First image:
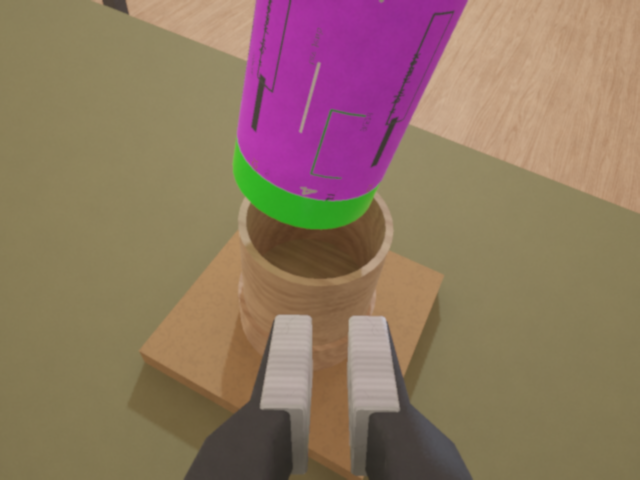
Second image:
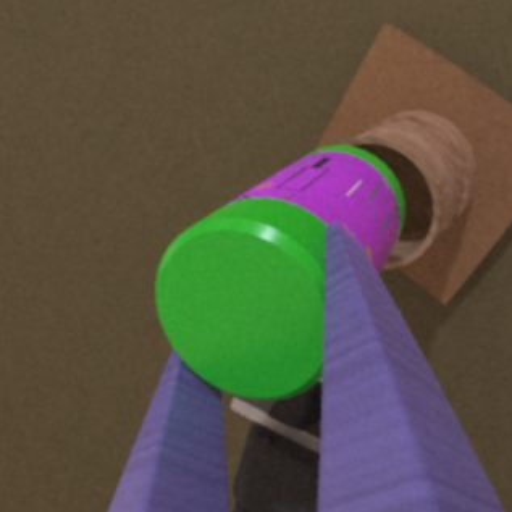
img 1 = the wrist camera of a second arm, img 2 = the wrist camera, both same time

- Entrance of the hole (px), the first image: (316, 219)
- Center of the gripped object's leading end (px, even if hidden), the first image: (303, 178)
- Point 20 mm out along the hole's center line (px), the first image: (322, 176)
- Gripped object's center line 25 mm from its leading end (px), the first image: (324, 111)
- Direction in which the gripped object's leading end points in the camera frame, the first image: [-0.24, 0.63, 0.74]
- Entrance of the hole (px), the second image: (373, 204)
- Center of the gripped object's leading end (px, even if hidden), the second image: (344, 206)
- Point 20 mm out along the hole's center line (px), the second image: (352, 220)
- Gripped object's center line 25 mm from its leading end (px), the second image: (324, 227)
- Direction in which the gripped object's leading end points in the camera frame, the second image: [0.38, -0.38, 0.85]
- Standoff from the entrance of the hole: 15.7 mm
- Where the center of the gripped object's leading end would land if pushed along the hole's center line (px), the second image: (360, 194)
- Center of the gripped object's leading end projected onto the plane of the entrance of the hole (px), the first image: (300, 211)
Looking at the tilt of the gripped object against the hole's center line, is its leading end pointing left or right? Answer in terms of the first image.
Left
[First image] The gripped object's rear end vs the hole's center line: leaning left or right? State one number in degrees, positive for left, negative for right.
-9
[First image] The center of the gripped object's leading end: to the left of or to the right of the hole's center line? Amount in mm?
Left, 5.5 mm
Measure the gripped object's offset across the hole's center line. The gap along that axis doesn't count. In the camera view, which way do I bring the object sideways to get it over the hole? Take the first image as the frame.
To the right
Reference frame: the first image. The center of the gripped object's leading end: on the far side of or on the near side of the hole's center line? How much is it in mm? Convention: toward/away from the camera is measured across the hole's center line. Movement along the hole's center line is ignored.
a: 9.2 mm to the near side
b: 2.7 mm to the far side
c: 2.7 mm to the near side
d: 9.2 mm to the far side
b
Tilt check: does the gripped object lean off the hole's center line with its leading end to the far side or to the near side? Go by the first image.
Near side
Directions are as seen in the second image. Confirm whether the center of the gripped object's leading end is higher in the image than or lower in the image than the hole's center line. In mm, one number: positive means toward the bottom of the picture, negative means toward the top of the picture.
-3.0
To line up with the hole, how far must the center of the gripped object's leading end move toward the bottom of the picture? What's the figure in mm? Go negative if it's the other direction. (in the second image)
3.0
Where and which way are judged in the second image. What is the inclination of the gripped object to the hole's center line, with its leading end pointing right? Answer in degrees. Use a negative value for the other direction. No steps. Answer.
-9
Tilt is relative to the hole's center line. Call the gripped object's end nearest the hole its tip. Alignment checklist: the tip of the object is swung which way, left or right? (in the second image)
left
